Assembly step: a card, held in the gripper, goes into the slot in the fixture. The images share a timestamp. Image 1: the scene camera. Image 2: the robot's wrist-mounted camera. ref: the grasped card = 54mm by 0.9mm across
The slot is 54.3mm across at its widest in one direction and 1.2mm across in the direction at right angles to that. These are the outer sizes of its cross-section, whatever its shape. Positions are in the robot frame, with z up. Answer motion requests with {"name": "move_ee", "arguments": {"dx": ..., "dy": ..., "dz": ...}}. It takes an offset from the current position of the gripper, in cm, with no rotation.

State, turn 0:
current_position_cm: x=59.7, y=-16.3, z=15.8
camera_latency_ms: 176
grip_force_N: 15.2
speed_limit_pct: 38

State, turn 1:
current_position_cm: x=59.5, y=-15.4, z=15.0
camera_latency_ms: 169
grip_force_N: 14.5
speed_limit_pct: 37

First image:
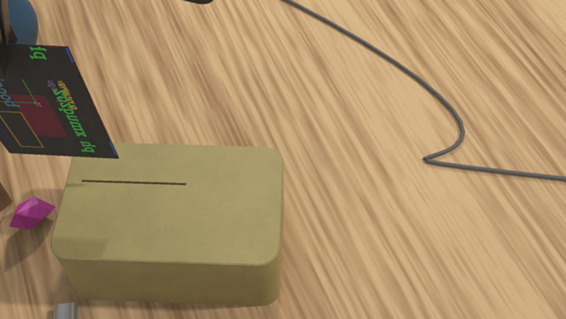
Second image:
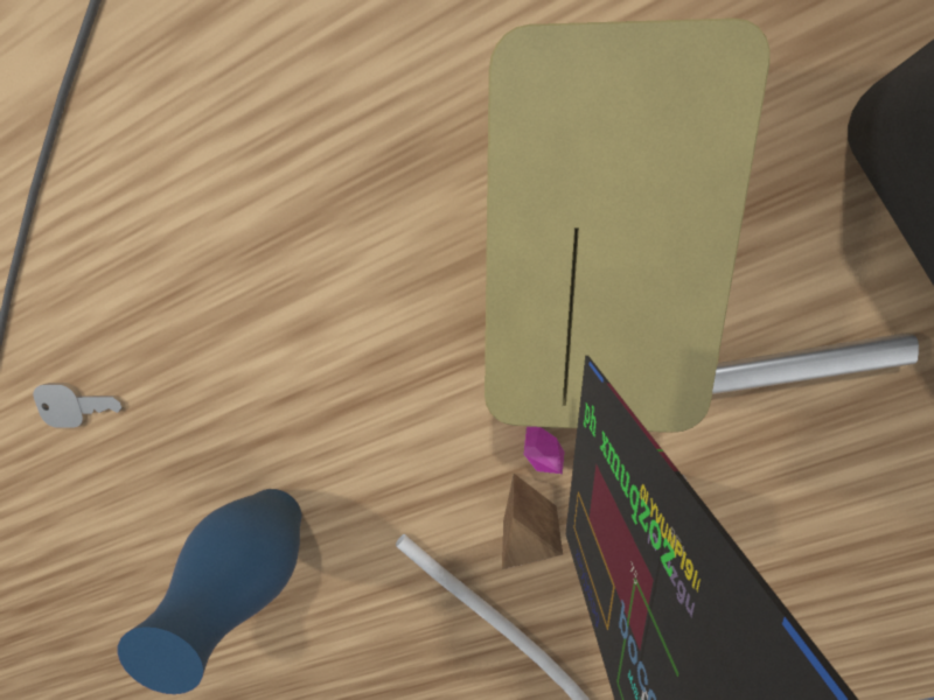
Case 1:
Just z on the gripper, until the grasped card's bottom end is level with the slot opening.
{"name": "move_ee", "arguments": {"dx": 0.0, "dy": 0.0, "dz": -2.4}}

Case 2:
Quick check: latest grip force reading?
14.5 N

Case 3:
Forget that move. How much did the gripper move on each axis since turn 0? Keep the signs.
x=-0.2, y=0.9, z=-0.8
